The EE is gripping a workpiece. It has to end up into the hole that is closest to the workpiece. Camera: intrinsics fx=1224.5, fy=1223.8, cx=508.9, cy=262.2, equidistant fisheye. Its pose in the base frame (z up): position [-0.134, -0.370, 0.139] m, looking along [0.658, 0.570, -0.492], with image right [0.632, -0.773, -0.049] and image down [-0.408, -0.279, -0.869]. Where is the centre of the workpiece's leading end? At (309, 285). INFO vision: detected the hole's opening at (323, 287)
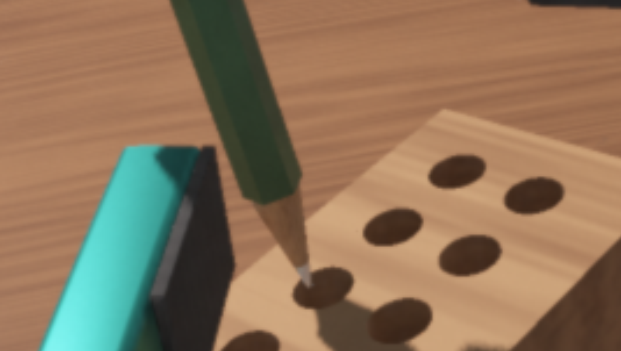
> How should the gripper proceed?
Shift the workpiece 1.5 mm right and 1.3 mm toward the camera. Then push it straight in.
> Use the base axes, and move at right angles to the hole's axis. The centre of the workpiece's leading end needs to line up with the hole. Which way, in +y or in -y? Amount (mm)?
-y, 1.9 mm
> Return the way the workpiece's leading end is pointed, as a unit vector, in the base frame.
[0.21, 0.00, -0.98]
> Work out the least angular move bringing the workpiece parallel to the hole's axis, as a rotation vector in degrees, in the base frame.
[0, 0, 0]
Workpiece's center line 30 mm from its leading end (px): (234, 80)
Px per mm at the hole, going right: 8.1
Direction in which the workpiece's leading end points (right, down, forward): [0.18, 0.76, 0.62]
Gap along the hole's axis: 0.1 mm
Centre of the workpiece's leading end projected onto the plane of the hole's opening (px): (309, 286)
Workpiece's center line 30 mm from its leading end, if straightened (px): (234, 80)
